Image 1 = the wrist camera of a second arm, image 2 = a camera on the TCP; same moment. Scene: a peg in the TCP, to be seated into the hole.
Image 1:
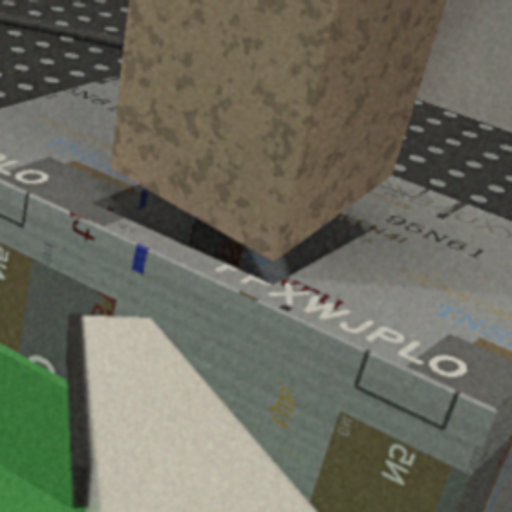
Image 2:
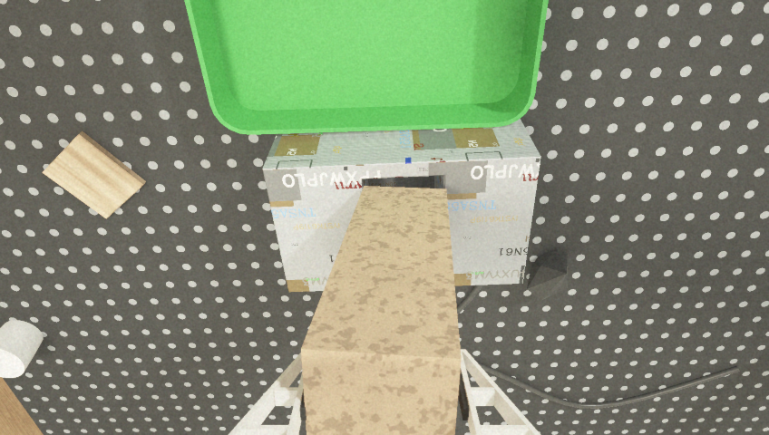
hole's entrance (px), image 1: (236, 215)
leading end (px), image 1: (251, 171)
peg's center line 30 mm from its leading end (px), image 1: (280, 37)
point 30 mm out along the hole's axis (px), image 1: (271, 74)
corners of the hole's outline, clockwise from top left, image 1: (97, 203), (207, 160), (370, 227), (271, 282)
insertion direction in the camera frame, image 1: [-0.13, 0.82, 0.56]
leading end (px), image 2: (403, 225)
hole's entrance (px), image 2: (403, 212)
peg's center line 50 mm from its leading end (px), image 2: (398, 271)
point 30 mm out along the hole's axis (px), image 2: (405, 247)
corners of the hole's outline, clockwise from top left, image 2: (361, 179), (443, 176), (442, 242), (366, 245)
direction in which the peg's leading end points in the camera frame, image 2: [0.09, -0.38, 0.92]
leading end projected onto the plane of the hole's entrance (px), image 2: (403, 214)
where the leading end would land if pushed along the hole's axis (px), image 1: (241, 213)
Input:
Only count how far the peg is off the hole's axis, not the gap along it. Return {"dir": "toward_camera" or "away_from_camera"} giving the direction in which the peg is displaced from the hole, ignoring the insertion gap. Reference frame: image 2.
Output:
{"dir": "away_from_camera"}
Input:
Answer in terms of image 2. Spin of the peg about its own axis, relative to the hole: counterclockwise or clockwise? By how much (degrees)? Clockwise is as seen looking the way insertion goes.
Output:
clockwise, 3 degrees
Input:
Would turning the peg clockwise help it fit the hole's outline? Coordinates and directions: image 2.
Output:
No.
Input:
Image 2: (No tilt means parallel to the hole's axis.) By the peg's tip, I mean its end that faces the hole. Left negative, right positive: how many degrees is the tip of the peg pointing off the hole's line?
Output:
4°
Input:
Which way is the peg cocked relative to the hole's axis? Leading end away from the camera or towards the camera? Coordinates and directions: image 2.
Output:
away
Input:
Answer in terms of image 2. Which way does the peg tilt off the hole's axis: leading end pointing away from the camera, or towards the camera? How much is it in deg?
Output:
away, 13 degrees
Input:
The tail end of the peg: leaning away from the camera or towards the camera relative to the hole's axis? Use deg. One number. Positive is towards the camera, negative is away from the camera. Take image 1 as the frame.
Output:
13
